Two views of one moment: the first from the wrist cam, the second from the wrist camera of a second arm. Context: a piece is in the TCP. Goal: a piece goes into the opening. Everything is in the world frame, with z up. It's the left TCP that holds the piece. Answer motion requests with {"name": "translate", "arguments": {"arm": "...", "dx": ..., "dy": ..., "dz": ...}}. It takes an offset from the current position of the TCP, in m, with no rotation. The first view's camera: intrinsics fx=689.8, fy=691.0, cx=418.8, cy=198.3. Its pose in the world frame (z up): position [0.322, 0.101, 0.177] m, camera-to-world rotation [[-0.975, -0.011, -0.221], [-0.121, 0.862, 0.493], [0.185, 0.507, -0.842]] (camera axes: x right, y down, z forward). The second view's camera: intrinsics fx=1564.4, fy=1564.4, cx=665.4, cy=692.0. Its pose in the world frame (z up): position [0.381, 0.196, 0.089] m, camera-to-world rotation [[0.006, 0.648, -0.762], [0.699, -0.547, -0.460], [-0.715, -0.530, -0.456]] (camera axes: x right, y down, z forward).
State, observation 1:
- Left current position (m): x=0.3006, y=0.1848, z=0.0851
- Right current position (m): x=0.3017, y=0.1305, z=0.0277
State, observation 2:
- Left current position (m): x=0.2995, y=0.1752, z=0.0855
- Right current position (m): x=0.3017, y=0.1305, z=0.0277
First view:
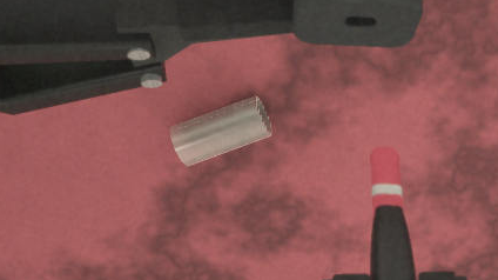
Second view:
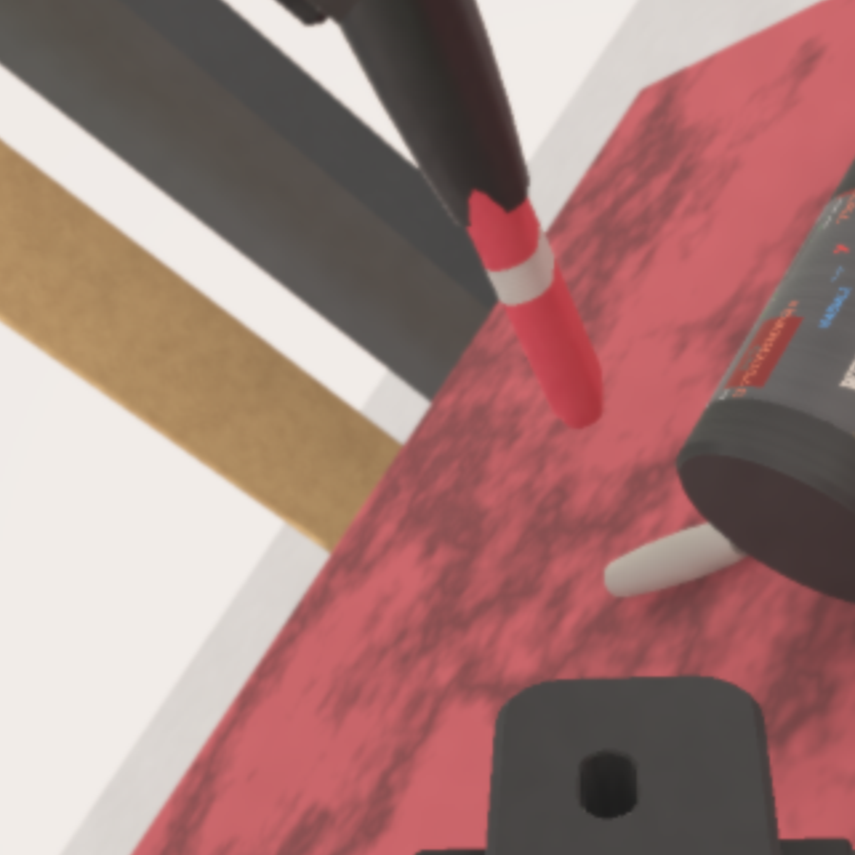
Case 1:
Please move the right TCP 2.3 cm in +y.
{"name": "translate", "arguments": {"arm": "right", "dx": 0.0000, "dy": 0.0230, "dz": 0.0000}}

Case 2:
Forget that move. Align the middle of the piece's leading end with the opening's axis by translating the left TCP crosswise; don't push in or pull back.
{"name": "translate", "arguments": {"arm": "left", "dx": 0.0038, "dy": 0.0005, "dz": -0.0005}}
